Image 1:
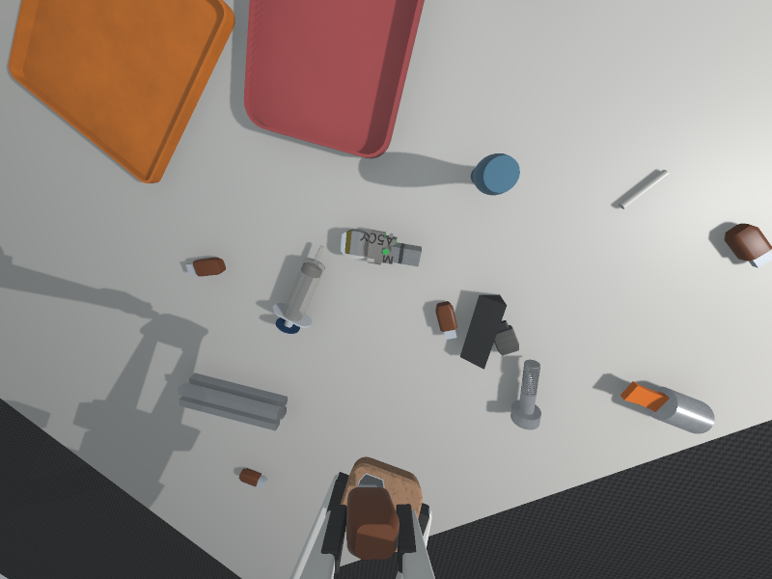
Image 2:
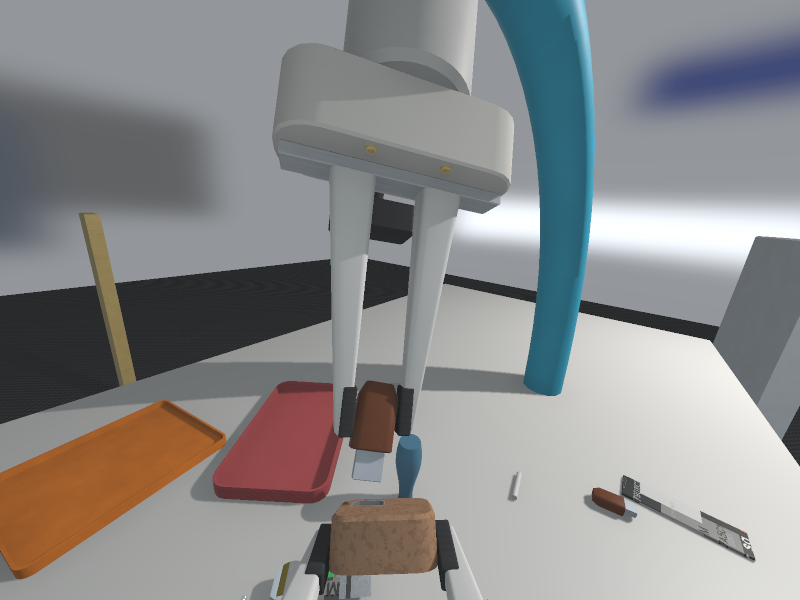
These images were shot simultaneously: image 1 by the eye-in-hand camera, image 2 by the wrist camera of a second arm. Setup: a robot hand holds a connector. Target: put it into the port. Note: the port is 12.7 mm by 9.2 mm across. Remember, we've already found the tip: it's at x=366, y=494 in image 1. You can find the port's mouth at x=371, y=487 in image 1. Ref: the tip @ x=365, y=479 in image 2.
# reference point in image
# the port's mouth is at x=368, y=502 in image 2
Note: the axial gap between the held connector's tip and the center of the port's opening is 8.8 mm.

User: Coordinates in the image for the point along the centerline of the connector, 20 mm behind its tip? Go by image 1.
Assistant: x=370, y=514
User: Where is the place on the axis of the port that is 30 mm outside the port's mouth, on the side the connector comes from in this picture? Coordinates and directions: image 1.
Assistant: x=367, y=511
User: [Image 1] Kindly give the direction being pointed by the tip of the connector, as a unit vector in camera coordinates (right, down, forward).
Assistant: [-0.14, 0.29, 0.95]
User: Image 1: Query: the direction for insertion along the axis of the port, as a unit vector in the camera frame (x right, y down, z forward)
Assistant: [0.01, 0.33, 0.95]
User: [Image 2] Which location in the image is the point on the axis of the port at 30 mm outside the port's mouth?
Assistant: x=369, y=425
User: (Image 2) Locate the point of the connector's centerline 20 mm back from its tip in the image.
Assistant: x=372, y=428
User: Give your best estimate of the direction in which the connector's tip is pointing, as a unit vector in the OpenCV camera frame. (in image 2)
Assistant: [-0.12, 0.91, -0.40]
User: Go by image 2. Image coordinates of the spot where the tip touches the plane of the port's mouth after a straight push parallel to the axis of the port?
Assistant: x=364, y=503
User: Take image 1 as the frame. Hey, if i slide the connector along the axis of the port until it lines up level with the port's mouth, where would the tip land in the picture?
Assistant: x=367, y=488
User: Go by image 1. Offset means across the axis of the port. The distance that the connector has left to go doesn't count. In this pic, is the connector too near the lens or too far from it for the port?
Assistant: Too far
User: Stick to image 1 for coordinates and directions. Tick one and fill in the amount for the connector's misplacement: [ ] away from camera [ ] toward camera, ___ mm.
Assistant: Away from camera, 1 mm
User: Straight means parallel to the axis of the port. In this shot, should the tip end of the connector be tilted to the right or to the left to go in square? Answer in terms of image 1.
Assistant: It should be tilted to the right.
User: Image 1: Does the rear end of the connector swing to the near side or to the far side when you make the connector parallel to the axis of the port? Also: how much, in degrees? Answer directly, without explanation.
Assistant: Near side, 0.5°
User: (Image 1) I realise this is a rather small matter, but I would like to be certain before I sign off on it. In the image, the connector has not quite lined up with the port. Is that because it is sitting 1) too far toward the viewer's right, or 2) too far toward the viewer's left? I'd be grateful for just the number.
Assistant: 2
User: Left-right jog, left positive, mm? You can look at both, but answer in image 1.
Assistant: -2 mm
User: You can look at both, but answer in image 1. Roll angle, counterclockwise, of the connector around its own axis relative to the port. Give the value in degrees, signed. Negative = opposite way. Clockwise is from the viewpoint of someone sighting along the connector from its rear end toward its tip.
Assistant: 14.5
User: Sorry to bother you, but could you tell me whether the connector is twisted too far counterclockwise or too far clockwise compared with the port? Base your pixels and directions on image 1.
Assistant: Counterclockwise
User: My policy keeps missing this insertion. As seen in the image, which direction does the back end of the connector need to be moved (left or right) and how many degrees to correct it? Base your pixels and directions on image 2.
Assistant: Left, 8.6 degrees
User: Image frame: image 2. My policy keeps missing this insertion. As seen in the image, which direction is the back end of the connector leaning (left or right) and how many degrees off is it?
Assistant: Right, 8.6 degrees
